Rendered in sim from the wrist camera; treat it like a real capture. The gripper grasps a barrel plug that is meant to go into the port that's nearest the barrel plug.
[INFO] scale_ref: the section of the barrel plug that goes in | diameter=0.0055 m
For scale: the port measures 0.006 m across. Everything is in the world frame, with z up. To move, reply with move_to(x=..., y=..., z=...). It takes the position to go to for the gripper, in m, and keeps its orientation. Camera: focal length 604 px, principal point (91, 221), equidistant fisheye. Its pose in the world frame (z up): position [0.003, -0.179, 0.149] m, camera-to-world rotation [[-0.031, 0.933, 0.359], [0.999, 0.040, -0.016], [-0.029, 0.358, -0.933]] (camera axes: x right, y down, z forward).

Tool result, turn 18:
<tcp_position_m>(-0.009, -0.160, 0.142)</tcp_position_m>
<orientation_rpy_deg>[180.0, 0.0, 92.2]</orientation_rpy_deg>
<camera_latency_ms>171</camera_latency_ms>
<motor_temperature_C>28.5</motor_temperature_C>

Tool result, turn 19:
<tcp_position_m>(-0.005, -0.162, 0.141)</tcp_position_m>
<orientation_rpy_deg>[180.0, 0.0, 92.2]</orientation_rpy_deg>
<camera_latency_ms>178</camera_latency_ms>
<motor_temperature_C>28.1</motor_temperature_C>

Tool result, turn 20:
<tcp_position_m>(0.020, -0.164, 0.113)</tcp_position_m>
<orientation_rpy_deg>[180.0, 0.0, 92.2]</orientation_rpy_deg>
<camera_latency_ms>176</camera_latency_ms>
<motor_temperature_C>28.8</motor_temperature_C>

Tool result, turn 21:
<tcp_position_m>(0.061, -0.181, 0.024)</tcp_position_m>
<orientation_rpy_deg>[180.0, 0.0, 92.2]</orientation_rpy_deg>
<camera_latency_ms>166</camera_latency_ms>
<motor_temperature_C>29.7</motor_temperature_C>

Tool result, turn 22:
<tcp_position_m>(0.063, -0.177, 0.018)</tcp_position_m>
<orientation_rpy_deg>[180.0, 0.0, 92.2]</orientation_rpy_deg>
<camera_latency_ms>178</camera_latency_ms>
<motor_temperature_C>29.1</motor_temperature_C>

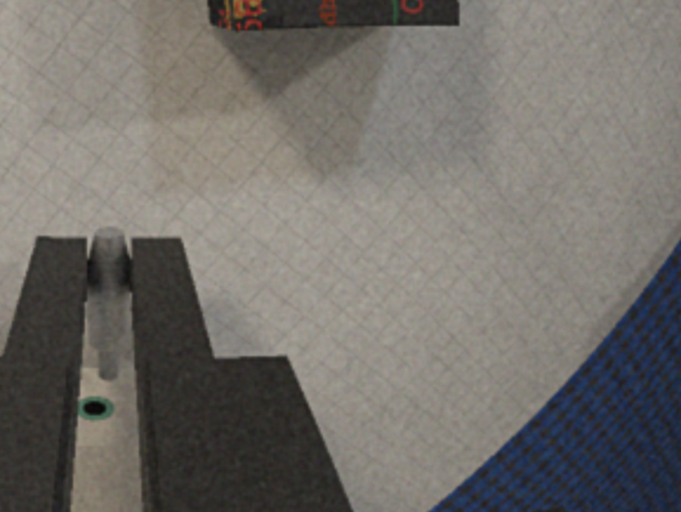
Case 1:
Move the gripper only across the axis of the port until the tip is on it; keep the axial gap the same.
move_to(x=0.063, y=-0.180, z=0.025)
